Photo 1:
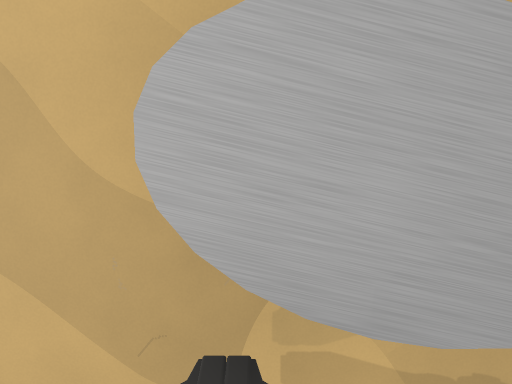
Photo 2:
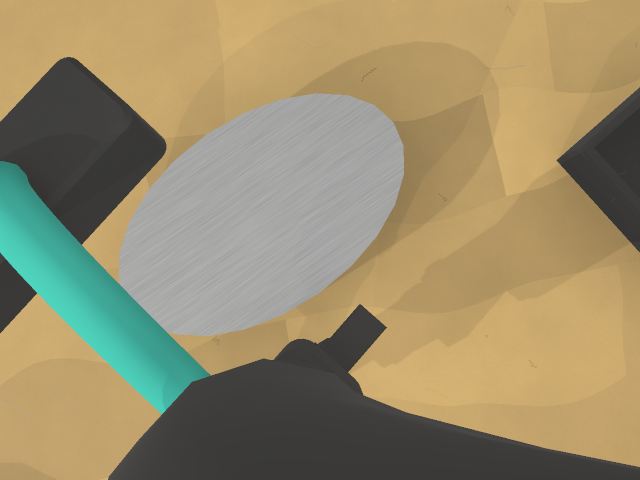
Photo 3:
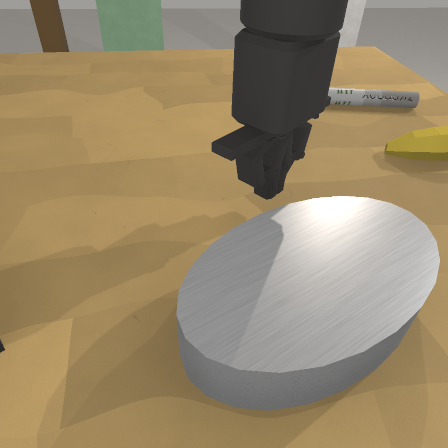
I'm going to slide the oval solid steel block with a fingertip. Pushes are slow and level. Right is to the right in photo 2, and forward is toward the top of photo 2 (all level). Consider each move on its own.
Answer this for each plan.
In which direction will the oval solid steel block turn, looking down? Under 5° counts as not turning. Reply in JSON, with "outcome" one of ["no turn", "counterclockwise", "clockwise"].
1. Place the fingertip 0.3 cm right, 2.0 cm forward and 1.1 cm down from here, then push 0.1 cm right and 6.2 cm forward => {"outcome": "counterclockwise"}
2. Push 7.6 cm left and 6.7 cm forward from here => {"outcome": "clockwise"}
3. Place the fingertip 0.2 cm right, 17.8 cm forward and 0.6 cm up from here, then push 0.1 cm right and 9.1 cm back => {"outcome": "clockwise"}
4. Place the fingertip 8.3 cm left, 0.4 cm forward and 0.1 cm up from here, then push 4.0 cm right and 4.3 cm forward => {"outcome": "no turn"}
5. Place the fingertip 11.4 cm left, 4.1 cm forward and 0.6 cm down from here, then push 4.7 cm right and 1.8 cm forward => {"outcome": "no turn"}
